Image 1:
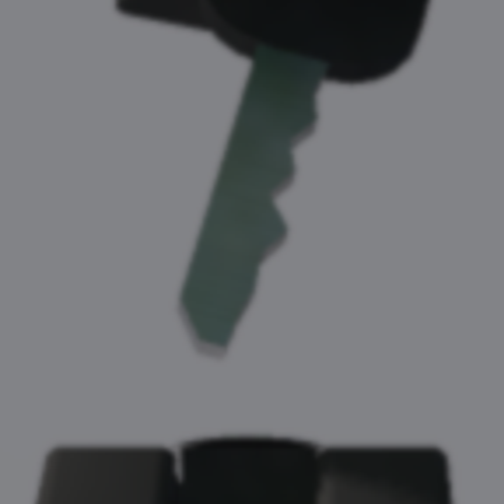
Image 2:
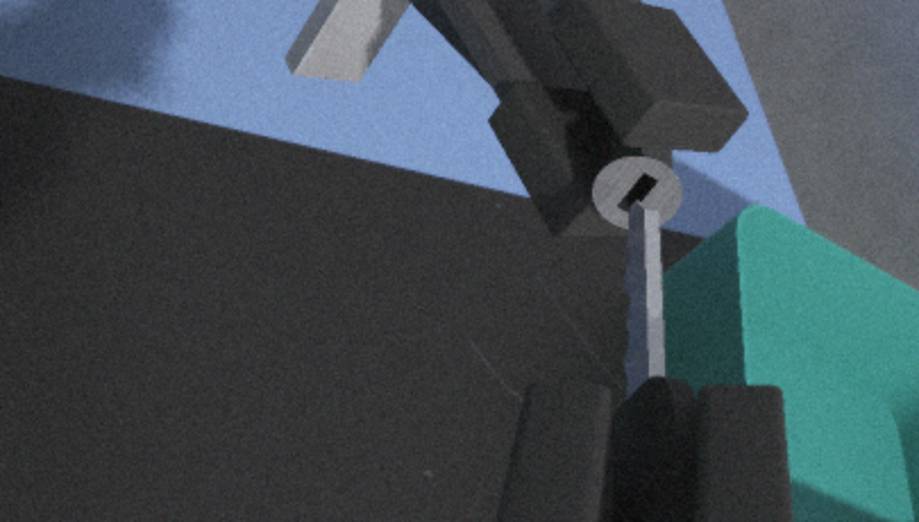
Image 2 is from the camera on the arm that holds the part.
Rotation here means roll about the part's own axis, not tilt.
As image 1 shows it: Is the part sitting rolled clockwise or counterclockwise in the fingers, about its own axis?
counterclockwise
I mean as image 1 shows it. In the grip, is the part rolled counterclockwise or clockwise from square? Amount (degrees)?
28° counterclockwise
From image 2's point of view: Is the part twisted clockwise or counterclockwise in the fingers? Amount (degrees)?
28° clockwise
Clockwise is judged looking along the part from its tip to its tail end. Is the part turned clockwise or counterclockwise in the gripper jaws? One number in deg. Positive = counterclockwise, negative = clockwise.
28
